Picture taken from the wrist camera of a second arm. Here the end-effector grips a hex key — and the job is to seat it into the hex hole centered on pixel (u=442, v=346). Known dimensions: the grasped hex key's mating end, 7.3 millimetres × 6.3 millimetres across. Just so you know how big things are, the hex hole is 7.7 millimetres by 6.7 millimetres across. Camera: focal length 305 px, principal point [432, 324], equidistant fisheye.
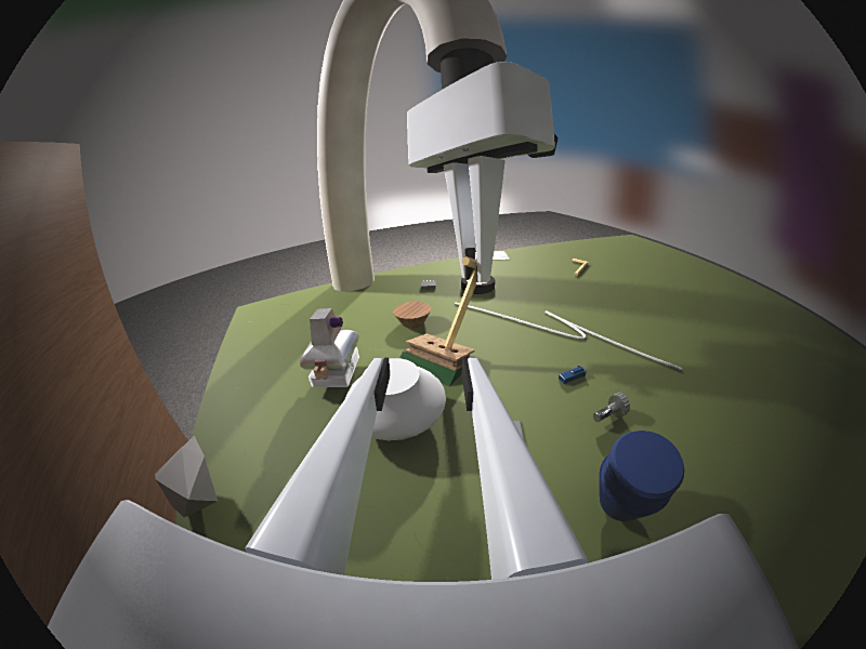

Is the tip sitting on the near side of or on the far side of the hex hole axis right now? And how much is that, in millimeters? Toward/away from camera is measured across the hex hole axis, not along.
Hard to tell from this view: somewhere between 5.0 mm to the near side and 7.0 mm to the far side. A closer look or another angle would help.

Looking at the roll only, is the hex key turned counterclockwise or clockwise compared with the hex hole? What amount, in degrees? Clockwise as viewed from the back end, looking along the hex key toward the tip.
Unclear from this view: somewhere between 30° clockwise and 34° counterclockwise. I'd look again from closer, or from another side.

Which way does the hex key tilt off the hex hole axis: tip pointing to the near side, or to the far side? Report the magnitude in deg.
Near side, 3°

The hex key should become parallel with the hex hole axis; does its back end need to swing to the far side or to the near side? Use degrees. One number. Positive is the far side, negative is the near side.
-3

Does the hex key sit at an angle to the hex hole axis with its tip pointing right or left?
Left

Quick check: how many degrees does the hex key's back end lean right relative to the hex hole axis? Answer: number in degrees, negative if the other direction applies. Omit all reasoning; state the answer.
14
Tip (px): [447, 347]
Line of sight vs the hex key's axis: 72°
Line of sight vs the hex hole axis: 68°
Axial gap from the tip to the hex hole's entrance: 0.9 mm
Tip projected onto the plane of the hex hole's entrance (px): [447, 347]
